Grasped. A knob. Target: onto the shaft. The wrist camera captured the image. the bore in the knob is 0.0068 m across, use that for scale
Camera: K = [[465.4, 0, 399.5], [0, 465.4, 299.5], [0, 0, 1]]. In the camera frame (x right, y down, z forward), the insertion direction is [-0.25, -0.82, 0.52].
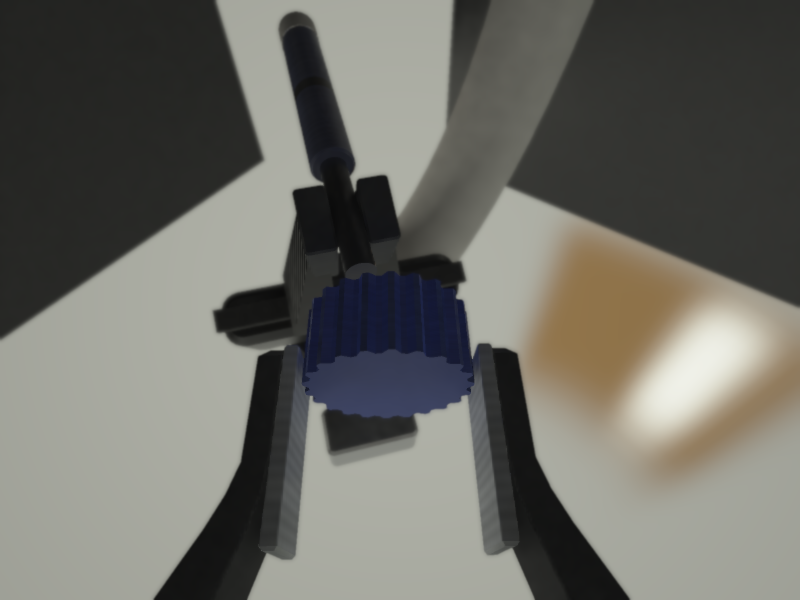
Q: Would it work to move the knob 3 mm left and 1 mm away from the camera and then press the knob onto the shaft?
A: Not yet. Swing the knob's back end 13° right and 2° away from the camera, pivoting on its leading end. Then make that move, and slide it straight on.
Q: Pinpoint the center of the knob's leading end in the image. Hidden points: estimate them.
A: x=388, y=317
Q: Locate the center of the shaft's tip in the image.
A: x=361, y=273
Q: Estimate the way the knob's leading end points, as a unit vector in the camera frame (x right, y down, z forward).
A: [-0.02, -0.84, 0.55]
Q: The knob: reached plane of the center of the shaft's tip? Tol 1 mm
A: no
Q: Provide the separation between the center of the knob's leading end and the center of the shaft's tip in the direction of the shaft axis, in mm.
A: 12 mm
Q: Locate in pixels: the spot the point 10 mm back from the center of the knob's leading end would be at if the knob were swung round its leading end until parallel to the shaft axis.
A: x=402, y=366
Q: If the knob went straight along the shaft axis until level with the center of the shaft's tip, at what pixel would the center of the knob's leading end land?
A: x=373, y=267
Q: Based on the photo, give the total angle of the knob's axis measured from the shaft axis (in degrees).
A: 13°
